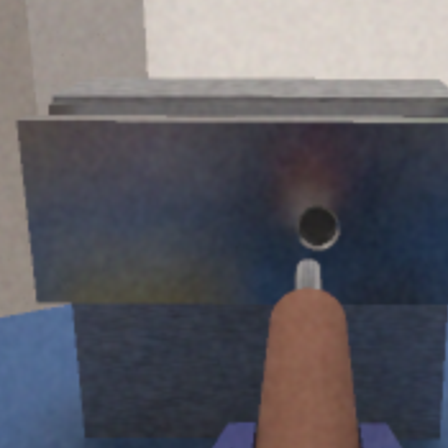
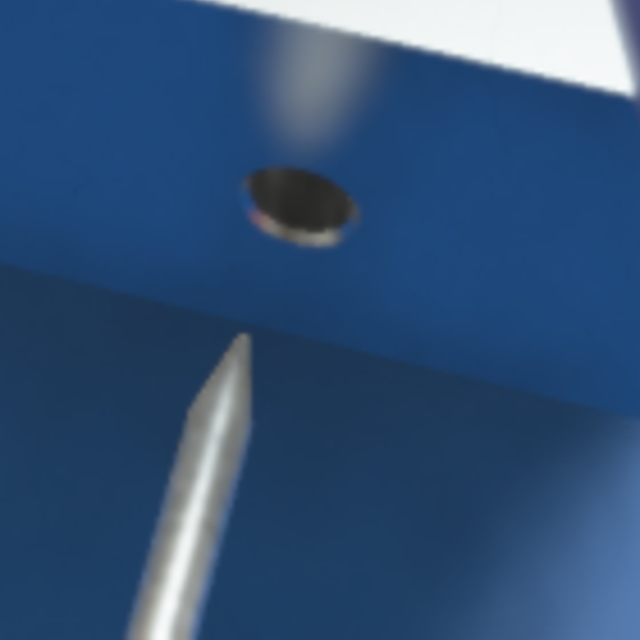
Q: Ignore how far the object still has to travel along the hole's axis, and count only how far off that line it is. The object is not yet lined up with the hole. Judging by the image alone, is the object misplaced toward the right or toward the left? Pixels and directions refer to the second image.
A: Toward the left

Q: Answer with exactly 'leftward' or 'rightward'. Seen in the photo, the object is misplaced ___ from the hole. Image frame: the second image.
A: leftward

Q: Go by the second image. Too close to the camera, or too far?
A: Too far.

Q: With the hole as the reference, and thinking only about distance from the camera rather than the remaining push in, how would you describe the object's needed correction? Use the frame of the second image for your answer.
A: Closer to the camera
